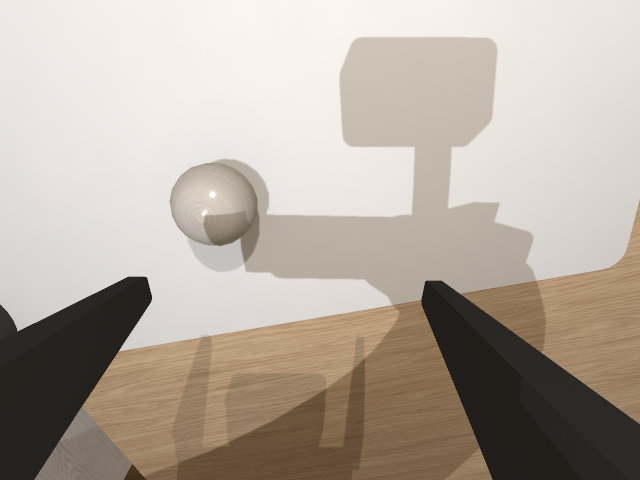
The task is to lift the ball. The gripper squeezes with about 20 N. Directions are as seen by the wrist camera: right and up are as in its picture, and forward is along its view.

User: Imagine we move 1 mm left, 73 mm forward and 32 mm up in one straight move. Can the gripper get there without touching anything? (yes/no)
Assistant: no

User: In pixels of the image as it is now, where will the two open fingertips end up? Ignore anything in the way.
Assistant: (216, 218) and (381, 221)

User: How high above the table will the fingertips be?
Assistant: 29 mm

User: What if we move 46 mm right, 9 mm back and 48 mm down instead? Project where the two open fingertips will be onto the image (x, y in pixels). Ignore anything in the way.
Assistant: (266, 429) and (561, 430)

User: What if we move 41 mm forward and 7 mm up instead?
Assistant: (195, 261) and (395, 264)
